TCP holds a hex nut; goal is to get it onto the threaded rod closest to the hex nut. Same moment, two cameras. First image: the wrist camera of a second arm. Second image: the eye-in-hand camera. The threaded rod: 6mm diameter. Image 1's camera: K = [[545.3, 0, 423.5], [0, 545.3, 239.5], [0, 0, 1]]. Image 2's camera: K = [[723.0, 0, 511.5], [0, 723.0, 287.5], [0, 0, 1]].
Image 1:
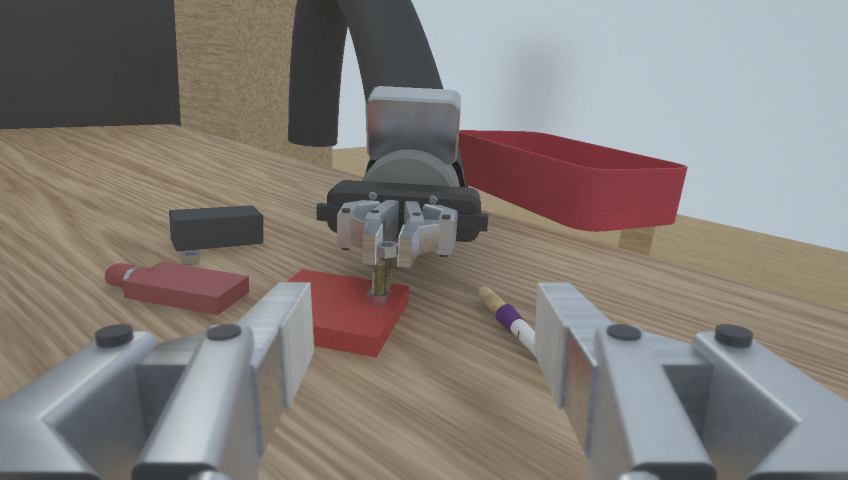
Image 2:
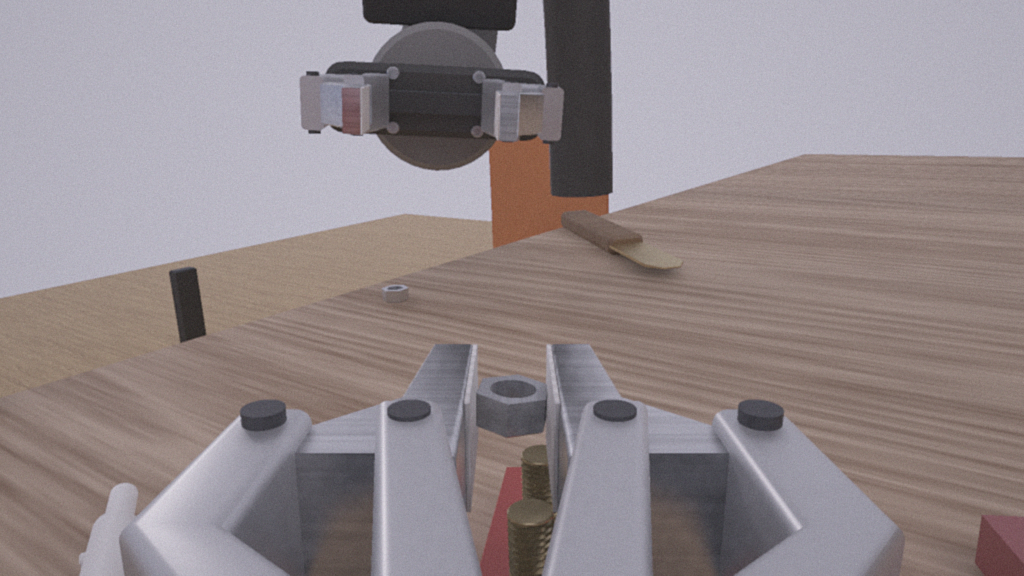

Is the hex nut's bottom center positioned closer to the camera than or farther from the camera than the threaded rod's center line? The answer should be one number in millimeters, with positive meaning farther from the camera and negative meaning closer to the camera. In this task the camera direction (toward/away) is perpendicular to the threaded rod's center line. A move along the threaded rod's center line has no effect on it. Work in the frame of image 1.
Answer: -1.7
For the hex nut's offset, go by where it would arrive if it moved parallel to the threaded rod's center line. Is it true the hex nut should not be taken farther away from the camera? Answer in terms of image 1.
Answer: No
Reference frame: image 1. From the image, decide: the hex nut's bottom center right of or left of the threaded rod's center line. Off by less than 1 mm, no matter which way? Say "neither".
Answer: right
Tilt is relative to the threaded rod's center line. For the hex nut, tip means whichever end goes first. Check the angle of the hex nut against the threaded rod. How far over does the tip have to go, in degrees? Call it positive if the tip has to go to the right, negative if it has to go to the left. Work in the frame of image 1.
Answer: -5°
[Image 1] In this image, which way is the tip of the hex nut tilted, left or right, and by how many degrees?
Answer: Right, 5 degrees
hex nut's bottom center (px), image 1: x=388, y=255
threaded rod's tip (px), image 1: x=379, y=262
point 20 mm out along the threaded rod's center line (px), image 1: x=381, y=221
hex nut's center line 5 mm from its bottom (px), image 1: x=387, y=244
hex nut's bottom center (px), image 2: x=511, y=422
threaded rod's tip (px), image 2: x=541, y=453
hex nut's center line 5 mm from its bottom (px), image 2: x=513, y=389
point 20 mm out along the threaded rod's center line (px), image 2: x=537, y=319
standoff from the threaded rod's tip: 4.4 mm
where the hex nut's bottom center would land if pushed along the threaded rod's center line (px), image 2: x=512, y=450
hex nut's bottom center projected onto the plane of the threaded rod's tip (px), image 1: x=387, y=263
